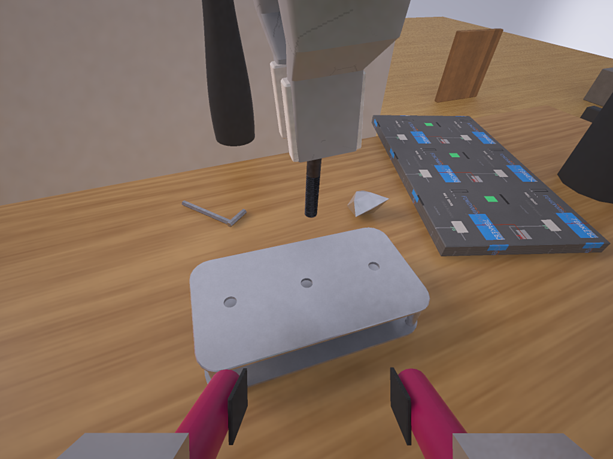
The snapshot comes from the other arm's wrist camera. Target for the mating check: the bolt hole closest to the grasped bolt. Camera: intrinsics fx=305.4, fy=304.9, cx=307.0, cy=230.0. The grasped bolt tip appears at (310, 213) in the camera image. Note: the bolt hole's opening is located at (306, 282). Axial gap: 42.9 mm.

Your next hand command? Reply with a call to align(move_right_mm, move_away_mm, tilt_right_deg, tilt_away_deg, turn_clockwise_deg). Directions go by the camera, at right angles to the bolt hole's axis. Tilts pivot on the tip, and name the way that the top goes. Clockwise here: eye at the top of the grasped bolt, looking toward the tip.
align(0.1, -0.2, 0, 0, 0)

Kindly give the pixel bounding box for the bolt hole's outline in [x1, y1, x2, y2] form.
[300, 278, 312, 287]

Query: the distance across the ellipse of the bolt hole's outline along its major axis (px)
12

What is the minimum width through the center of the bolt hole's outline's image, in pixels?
10

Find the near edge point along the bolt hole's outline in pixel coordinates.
(306, 287)

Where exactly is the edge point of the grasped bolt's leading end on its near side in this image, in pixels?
(310, 218)

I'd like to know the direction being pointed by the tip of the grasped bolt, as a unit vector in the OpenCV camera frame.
[-0.04, 0.73, 0.69]

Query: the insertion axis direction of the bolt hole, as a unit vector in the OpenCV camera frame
[-0.04, 0.73, 0.68]

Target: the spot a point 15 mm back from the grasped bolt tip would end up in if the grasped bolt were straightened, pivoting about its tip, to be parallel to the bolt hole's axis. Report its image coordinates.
(312, 181)

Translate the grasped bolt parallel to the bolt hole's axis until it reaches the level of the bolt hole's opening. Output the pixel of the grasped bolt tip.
(306, 282)
